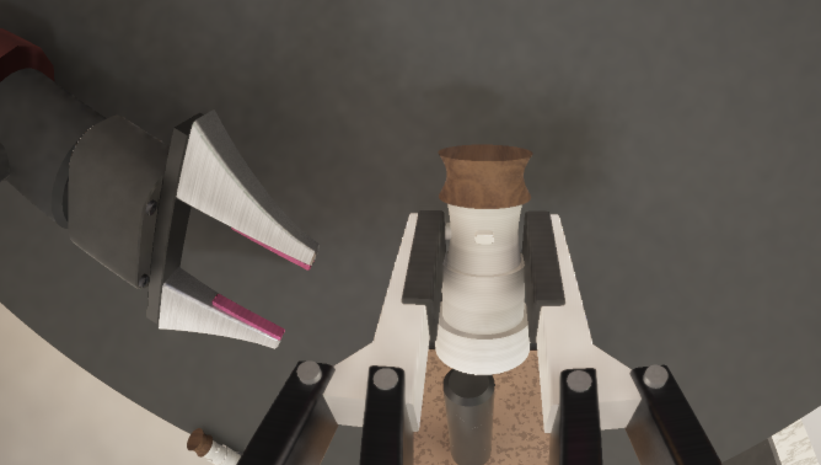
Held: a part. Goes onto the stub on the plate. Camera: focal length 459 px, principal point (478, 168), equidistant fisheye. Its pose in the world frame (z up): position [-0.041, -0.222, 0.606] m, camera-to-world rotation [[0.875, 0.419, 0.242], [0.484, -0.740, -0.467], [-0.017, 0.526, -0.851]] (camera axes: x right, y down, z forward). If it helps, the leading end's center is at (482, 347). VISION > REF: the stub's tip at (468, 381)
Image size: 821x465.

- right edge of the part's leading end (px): (529, 346)
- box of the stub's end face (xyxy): [448, 365, 488, 398]
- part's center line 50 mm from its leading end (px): (485, 185)
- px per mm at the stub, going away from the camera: 2.6
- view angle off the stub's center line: 32°
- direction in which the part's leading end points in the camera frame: [-0.01, 0.98, 0.21]
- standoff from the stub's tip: 15.4 mm
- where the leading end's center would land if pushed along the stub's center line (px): (482, 374)
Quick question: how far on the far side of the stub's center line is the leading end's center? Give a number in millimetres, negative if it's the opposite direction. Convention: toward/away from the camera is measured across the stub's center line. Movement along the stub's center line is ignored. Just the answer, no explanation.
+2.7
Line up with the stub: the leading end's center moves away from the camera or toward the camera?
toward
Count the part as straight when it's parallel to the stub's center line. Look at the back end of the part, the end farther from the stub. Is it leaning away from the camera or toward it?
Away
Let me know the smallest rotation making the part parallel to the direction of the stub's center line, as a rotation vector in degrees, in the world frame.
[17, 9, 0]
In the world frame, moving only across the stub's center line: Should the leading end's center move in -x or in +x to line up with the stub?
-x
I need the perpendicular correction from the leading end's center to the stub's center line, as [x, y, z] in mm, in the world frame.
[-3.7, -2.0, 2.8]
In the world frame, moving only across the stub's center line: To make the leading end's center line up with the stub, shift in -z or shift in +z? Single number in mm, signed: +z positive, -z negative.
+2.8
